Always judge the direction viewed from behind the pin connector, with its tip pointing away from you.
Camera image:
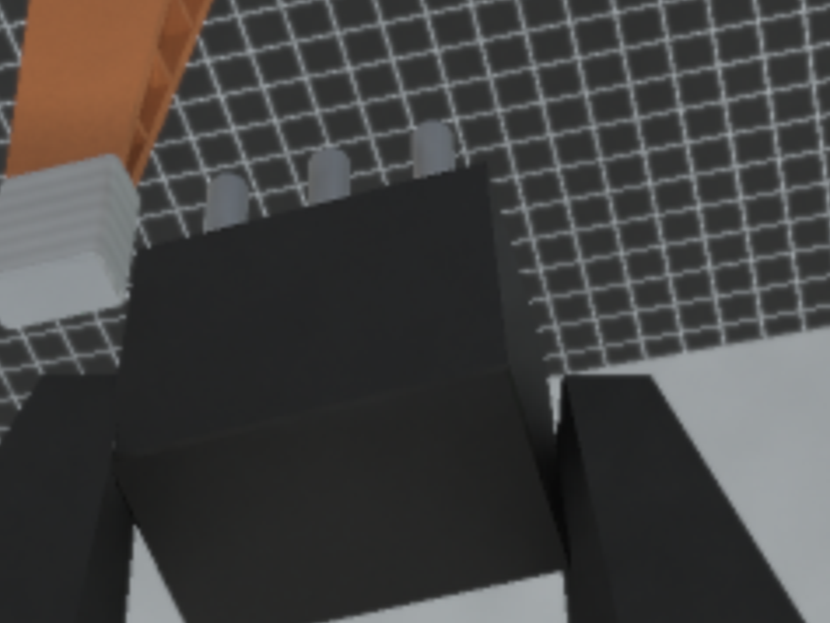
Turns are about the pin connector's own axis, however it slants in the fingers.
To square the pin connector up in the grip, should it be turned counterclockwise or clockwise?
clockwise
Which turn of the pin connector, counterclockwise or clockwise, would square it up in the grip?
clockwise
